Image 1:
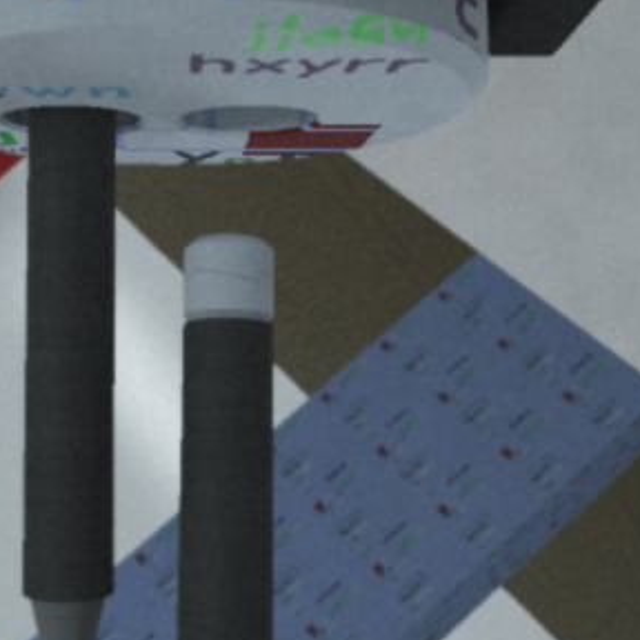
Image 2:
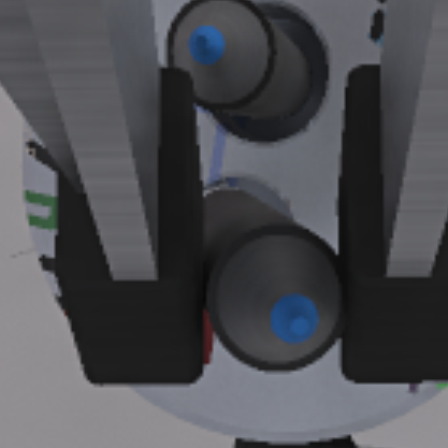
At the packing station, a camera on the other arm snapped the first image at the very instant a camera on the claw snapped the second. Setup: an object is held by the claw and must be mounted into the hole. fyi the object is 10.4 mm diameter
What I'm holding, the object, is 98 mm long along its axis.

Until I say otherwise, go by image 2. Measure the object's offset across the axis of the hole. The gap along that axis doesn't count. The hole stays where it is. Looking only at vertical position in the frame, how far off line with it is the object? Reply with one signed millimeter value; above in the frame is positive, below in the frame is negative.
+2.4 mm

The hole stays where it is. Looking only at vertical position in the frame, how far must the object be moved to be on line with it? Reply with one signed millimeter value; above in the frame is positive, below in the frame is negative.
-2.4 mm

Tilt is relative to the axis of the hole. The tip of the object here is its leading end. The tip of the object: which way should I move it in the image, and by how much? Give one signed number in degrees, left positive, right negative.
-8.3°
